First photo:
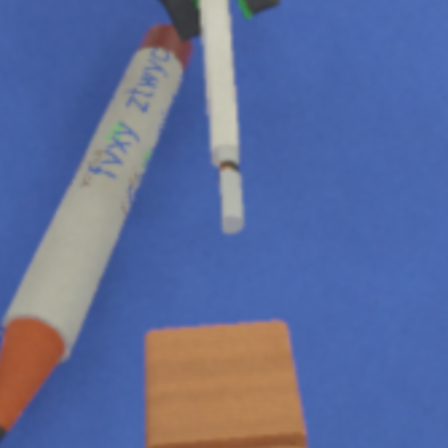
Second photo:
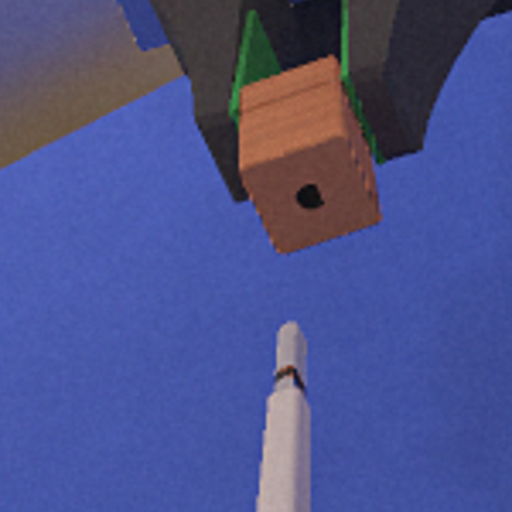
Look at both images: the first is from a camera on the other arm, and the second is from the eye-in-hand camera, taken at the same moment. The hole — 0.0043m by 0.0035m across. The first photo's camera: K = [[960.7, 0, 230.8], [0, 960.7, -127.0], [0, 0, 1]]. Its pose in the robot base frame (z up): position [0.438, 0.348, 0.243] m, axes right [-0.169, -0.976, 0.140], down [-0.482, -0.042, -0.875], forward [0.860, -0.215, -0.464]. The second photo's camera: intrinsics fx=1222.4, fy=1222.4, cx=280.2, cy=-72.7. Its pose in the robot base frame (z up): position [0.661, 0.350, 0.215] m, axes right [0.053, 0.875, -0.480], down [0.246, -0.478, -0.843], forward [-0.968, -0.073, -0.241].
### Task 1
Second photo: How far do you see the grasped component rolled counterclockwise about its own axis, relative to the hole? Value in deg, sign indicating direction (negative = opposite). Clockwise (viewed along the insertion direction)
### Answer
2.6
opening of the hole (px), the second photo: (311,196)
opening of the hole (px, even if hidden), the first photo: (216,374)
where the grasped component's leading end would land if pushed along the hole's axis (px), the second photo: (288,212)
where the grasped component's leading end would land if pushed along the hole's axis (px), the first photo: (249,379)
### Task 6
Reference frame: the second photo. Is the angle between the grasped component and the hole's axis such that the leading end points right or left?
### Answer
right
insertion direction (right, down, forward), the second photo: [-0.02, -0.38, 0.93]
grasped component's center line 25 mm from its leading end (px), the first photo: (221,101)
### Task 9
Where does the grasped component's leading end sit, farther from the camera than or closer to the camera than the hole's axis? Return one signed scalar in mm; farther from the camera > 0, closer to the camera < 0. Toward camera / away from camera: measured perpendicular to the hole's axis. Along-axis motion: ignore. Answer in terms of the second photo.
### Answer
2
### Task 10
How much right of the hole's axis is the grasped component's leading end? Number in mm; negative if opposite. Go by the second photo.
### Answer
-3
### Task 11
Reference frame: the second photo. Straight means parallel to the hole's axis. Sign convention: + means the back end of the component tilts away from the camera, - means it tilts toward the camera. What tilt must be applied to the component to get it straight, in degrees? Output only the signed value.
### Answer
+5.1
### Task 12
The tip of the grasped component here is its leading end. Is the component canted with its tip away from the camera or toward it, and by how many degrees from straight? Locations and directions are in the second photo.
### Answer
Tip away from the camera, 5.1°
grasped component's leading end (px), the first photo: (230,224)
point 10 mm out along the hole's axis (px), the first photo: (210,305)
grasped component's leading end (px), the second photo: (293,334)
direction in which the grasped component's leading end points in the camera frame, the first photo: [0.06, 0.48, -0.88]
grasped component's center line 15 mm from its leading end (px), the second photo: (289,418)
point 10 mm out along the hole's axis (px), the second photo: (314,241)
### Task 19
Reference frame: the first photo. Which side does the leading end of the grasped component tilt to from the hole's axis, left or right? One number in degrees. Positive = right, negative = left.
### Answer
-2.1
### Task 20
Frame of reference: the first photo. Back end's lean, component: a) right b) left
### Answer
a
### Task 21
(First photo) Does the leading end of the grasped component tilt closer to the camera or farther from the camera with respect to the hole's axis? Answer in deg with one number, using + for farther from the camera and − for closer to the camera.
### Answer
5.8
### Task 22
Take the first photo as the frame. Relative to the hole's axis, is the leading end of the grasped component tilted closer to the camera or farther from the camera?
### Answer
farther
